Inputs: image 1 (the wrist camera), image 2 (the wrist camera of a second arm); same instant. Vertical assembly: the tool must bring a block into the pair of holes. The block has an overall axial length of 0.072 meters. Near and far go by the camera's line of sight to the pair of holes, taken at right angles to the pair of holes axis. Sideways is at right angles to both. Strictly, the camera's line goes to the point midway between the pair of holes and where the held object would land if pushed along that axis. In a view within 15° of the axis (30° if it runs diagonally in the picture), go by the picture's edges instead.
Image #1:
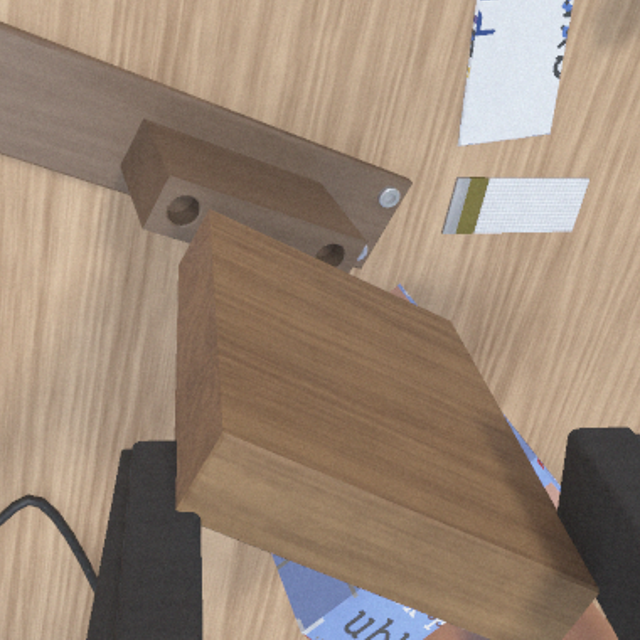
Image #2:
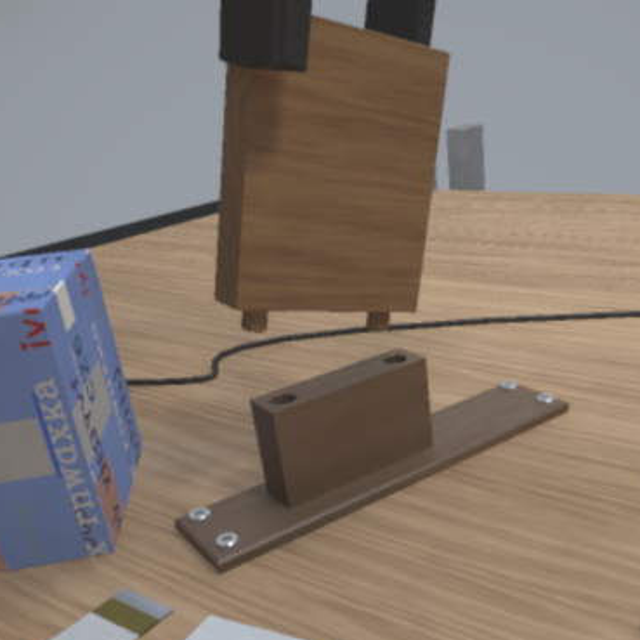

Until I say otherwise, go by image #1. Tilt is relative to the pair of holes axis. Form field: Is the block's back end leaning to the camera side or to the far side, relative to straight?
The back end leans 13° to the camera side.
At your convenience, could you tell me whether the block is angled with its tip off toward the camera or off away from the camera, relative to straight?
Away
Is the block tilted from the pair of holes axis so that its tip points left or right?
right
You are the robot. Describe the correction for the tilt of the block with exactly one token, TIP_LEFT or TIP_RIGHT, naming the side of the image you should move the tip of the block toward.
TIP_LEFT
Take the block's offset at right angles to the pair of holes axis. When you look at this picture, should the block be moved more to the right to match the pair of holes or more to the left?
left
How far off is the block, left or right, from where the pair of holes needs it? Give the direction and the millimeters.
5 mm right
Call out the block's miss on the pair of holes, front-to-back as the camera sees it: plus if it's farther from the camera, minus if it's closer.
+4 mm
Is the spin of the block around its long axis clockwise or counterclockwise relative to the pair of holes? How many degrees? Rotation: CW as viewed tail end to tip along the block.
clockwise, 1 deg
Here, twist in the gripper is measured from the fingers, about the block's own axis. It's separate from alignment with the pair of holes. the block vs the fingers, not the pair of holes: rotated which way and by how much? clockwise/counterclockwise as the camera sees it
clockwise, 28°
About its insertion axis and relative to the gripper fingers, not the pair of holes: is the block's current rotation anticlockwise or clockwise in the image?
clockwise
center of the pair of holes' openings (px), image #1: (260, 235)
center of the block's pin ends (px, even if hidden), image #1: (312, 277)
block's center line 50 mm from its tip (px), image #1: (359, 439)
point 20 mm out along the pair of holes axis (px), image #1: (291, 289)
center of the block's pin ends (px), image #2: (318, 330)
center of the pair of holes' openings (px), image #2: (341, 377)
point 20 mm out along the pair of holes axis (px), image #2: (332, 308)
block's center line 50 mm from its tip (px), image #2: (337, 128)
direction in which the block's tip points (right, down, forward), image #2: [-0.13, 0.95, 0.29]
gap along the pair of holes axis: 16 mm
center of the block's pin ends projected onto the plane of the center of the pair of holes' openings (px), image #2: (326, 385)
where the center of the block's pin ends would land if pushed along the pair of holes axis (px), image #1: (286, 236)
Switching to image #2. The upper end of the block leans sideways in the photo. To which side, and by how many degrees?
Right, 13°
